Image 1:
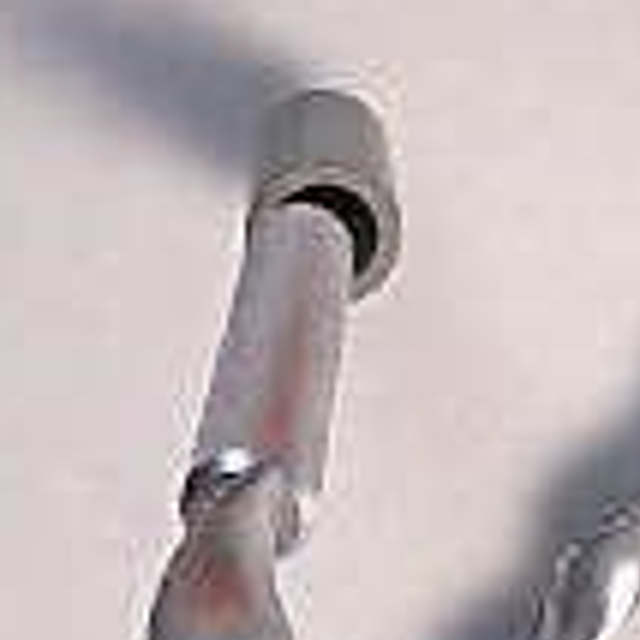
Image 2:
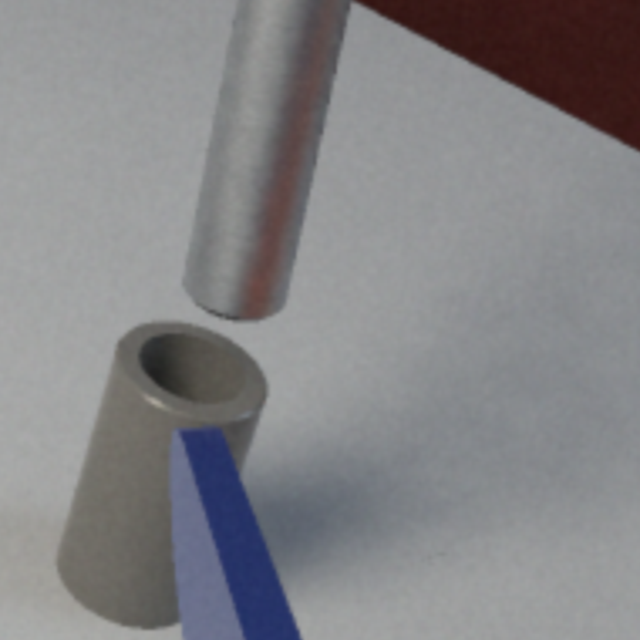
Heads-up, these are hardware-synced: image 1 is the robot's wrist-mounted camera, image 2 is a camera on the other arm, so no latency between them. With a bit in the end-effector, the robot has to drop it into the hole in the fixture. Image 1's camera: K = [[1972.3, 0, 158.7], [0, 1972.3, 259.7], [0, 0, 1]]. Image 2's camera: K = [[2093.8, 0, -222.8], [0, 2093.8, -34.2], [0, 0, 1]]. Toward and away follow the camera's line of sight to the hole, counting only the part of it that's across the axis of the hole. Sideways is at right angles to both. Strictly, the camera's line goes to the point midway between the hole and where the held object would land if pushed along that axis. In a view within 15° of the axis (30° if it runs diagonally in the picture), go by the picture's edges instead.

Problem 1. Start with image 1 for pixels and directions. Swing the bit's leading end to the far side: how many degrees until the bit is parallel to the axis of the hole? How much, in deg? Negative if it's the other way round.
6

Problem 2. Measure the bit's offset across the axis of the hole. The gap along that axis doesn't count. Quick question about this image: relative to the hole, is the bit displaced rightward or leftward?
It's displaced leftward.

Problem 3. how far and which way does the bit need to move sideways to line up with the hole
2.6 mm right

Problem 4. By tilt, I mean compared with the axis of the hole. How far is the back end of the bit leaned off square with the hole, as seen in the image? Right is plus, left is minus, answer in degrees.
-5°

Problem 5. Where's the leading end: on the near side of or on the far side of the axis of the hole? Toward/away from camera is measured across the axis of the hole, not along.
Near side

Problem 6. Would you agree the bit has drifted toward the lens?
Yes
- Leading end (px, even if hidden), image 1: (300, 248)
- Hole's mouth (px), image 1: (323, 235)
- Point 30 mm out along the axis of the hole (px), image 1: (325, 326)
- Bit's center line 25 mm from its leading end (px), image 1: (280, 350)
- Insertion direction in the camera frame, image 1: [0.07, -0.33, 0.94]
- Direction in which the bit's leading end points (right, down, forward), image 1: [0.15, -0.42, 0.89]
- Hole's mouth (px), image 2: (192, 367)
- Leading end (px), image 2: (231, 300)
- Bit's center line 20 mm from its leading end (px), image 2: (262, 150)
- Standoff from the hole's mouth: 9.5 mm
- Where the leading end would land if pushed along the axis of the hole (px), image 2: (211, 363)
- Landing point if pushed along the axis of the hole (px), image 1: (301, 222)

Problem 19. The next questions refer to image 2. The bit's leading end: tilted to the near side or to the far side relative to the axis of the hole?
Near side

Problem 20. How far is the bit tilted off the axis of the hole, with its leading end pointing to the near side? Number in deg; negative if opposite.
6
